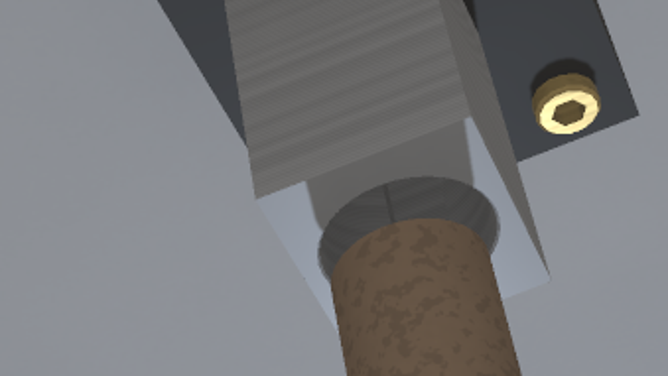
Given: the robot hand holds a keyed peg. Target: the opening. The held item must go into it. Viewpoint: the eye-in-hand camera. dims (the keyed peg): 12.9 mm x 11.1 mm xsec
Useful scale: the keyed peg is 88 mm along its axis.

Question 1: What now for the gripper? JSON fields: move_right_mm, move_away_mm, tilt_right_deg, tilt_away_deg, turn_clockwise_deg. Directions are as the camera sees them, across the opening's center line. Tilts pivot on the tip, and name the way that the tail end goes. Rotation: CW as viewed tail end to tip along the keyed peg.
{"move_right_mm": 0.4, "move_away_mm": 0.5, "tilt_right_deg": 0, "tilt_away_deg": 0, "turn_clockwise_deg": 0}
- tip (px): (410, 274)
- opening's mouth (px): (409, 241)
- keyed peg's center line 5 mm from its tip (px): (423, 331)
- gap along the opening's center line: 3 mm
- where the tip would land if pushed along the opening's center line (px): (402, 239)
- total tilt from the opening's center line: 0°
